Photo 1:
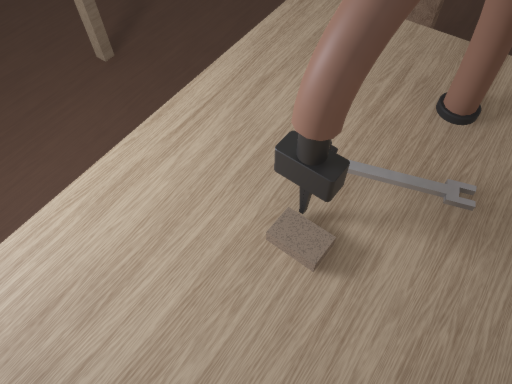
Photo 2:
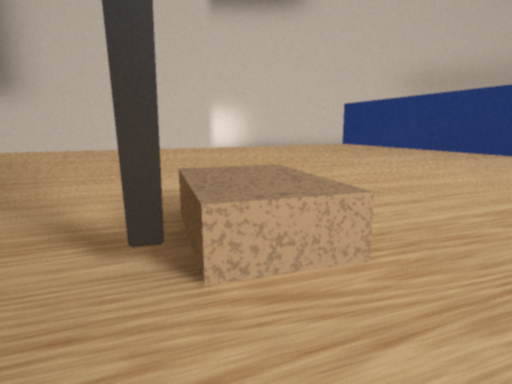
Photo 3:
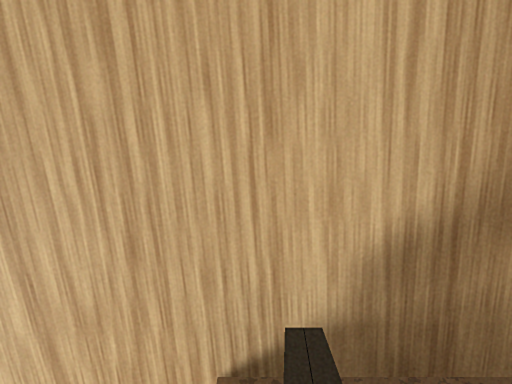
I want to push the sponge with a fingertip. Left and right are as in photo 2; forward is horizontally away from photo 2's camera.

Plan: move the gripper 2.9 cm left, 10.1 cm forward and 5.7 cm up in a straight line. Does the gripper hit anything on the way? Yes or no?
No
